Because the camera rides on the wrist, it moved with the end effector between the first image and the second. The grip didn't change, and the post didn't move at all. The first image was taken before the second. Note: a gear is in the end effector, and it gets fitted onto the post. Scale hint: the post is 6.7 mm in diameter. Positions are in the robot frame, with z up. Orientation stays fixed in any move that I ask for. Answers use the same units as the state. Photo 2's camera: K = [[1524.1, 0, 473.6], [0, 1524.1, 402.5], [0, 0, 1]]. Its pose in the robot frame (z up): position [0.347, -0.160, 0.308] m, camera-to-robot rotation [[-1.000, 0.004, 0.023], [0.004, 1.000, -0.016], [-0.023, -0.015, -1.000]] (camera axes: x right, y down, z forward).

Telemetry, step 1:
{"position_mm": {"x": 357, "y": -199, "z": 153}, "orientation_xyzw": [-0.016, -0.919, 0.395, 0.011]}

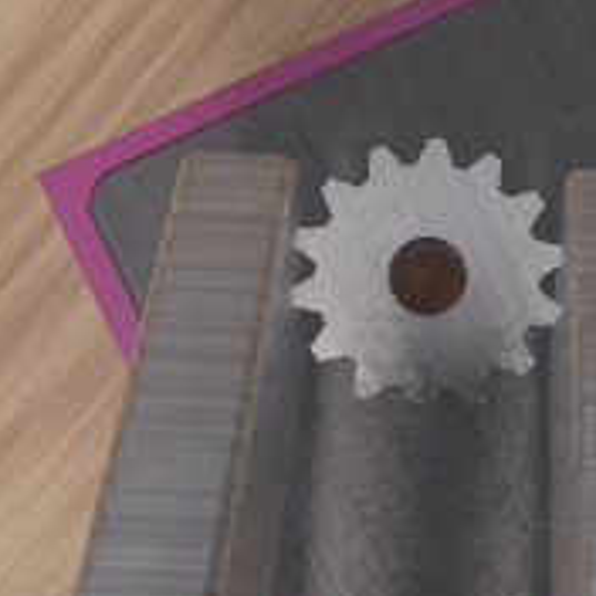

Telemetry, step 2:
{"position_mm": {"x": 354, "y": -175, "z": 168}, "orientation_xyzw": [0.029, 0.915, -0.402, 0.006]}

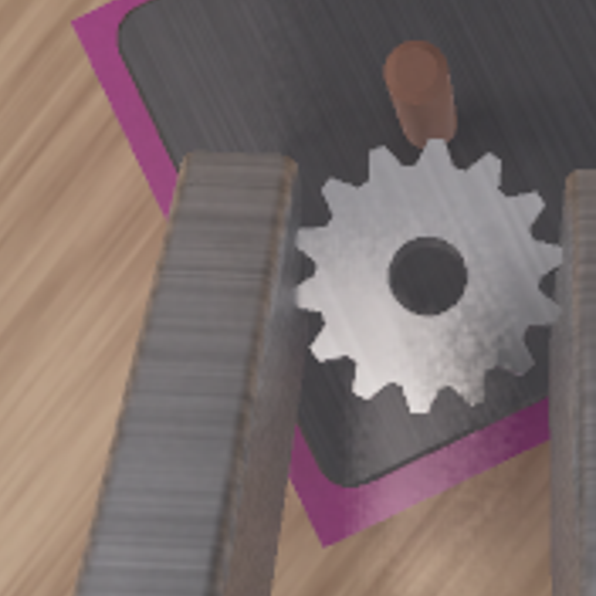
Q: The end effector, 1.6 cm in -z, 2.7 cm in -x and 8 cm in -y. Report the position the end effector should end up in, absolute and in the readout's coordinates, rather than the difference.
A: {"x": 327, "y": -255, "z": 152}
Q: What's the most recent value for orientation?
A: [0.029, 0.915, -0.402, 0.006]
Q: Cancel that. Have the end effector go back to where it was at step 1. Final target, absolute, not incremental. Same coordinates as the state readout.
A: {"x": 357, "y": -199, "z": 153}
